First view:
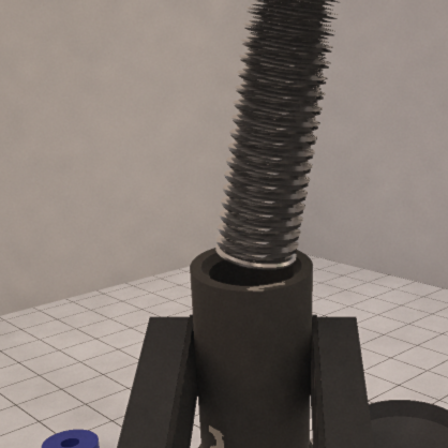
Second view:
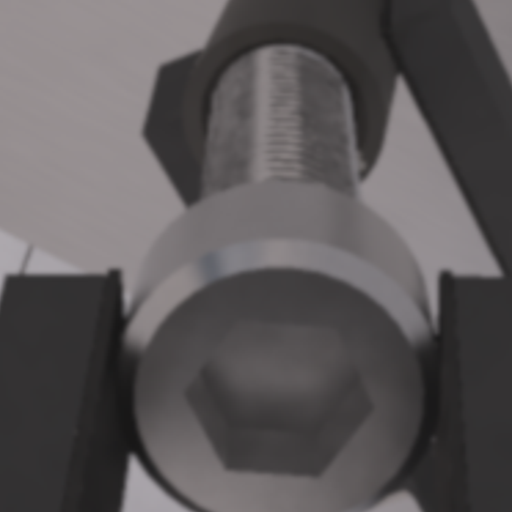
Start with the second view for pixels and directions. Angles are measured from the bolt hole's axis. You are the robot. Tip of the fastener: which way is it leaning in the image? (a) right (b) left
b

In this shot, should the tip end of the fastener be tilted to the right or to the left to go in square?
It should be tilted to the right.

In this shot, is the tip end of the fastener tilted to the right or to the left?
It's tilted to the left.

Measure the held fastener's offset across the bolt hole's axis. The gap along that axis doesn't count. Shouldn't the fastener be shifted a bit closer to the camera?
No

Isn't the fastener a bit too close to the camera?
Yes

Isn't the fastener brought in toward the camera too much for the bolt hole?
Yes

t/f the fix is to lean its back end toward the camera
false
